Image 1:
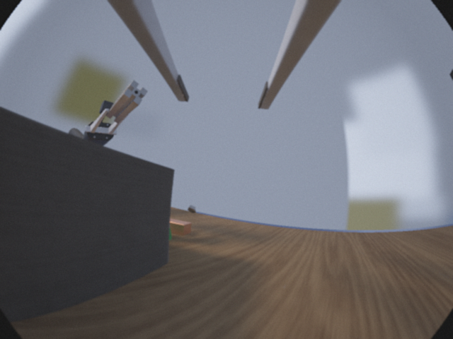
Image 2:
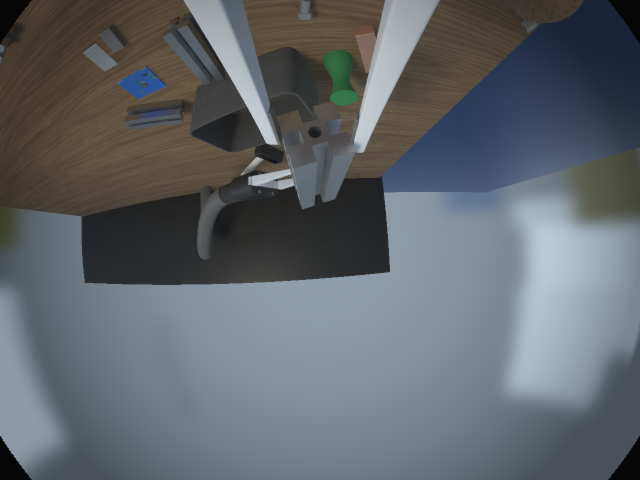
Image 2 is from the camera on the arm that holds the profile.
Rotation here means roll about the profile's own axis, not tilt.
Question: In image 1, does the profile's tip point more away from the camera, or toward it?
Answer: toward
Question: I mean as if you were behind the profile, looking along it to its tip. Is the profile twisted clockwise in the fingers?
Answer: no
